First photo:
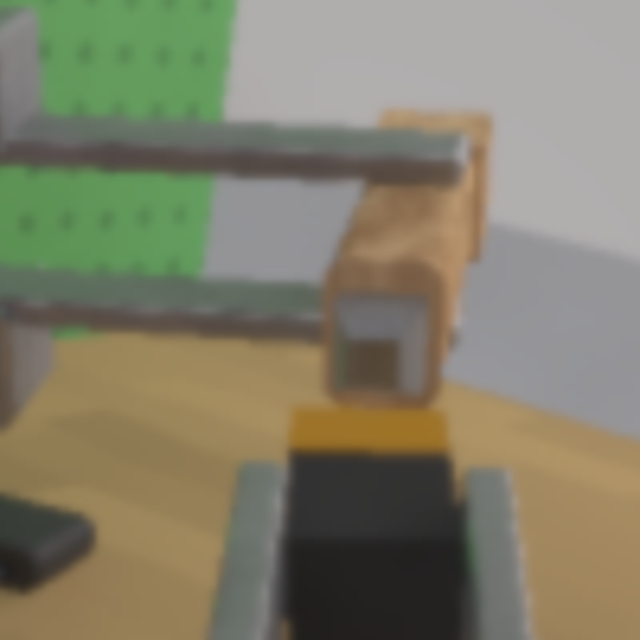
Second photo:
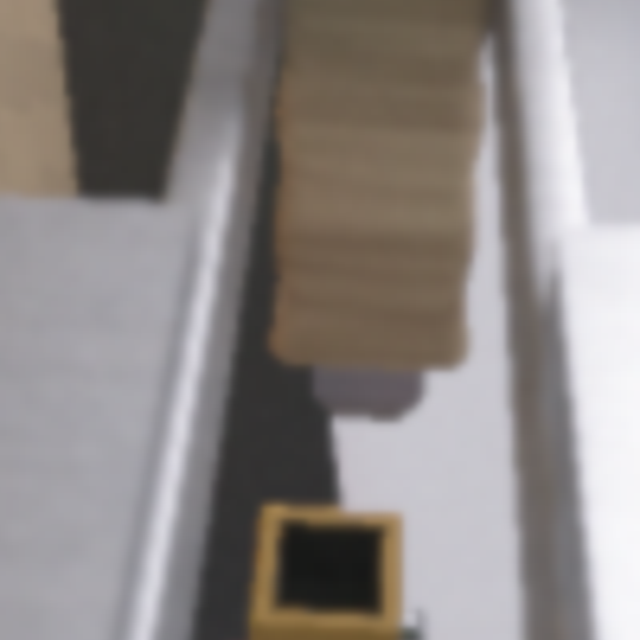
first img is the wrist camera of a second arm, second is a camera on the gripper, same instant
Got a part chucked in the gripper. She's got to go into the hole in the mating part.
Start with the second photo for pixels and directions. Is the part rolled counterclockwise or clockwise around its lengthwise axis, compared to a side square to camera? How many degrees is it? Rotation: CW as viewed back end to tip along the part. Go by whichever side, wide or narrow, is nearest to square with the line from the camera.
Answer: 0°
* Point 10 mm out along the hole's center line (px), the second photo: (332, 486)
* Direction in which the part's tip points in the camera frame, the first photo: [-0.15, 0.40, -0.90]

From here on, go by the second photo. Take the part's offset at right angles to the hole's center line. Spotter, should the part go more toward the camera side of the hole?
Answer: Yes

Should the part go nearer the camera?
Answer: Yes
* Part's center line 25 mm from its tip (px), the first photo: (400, 278)
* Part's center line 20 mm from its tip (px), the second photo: (378, 186)
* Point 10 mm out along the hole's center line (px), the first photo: (363, 428)
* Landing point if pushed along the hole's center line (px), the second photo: (360, 557)
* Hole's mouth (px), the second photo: (329, 566)
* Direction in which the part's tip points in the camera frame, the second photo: [-0.03, 0.91, 0.42]

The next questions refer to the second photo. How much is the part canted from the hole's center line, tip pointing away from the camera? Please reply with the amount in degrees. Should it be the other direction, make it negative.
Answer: -8

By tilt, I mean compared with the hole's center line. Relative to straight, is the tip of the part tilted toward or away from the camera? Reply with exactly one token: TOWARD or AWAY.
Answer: TOWARD
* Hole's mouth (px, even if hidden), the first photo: (365, 476)
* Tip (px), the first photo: (373, 363)
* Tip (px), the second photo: (368, 400)
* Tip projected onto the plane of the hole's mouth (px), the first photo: (379, 448)

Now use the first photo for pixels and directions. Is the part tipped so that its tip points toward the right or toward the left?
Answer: Its tip points toward the left.

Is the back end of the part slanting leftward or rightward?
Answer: It slants rightward.
